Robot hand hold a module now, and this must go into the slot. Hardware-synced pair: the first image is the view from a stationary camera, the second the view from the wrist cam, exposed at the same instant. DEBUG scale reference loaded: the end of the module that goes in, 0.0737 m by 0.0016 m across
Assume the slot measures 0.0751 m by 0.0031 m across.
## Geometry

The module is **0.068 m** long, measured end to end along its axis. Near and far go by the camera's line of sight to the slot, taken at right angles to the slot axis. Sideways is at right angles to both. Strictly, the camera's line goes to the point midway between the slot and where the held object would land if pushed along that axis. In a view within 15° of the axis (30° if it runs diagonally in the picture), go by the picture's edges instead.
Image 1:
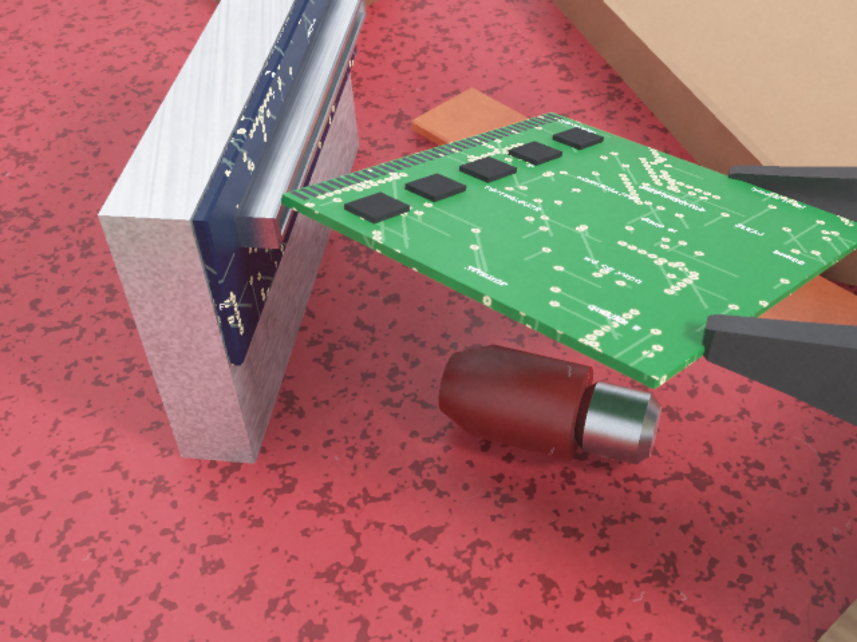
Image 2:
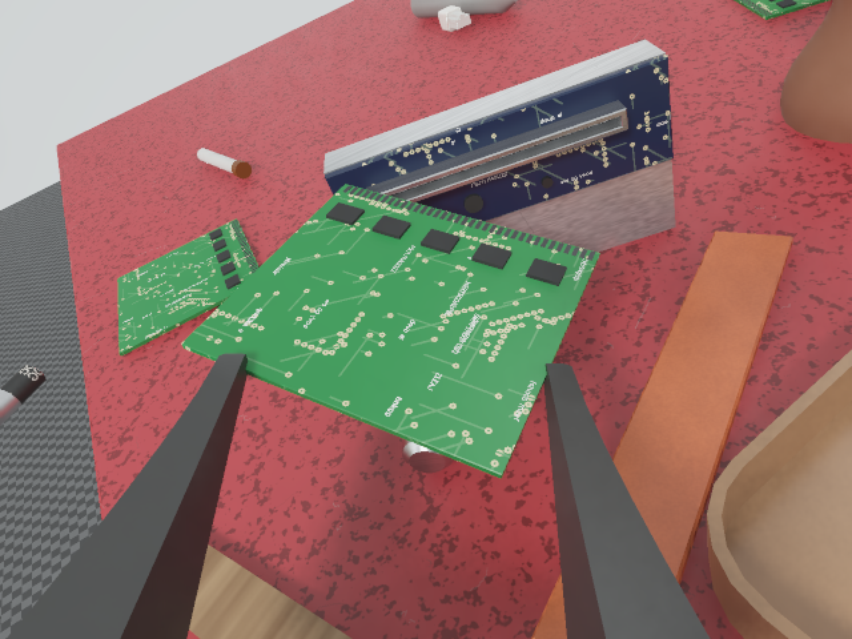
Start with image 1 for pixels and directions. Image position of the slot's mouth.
(327, 102)
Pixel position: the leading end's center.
(433, 151)
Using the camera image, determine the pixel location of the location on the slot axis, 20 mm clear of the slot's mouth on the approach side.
(430, 106)
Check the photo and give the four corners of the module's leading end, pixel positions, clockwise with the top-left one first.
(288, 191), (546, 113), (545, 120), (287, 200)
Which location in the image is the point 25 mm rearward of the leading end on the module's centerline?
(544, 197)
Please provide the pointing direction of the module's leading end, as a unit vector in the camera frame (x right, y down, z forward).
[-0.75, -0.40, 0.53]
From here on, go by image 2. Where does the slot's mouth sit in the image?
(496, 164)
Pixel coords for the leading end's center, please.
(463, 218)
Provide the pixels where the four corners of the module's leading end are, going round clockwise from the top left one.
(350, 184), (594, 250), (593, 255), (350, 189)
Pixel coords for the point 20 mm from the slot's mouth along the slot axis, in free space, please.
(511, 195)
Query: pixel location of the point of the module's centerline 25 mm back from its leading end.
(422, 273)
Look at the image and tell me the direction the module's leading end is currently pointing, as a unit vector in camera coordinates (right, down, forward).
[0.44, -0.65, 0.63]
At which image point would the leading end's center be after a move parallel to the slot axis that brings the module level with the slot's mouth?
(452, 181)
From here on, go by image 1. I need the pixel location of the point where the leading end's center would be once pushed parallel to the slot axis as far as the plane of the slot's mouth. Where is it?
(312, 146)
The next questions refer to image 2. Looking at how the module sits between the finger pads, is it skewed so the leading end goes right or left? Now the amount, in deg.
Right, 24 degrees
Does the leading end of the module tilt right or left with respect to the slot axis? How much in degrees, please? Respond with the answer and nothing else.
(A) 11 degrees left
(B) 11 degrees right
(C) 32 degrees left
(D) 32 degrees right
D
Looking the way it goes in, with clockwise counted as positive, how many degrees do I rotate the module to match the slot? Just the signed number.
-18
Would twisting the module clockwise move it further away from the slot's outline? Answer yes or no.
Yes
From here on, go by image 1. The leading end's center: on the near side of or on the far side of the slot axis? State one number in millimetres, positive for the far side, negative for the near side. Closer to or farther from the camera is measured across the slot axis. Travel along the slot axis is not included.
-11.1
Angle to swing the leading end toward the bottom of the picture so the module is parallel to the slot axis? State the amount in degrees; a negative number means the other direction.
15
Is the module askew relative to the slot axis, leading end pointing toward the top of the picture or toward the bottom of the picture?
Up
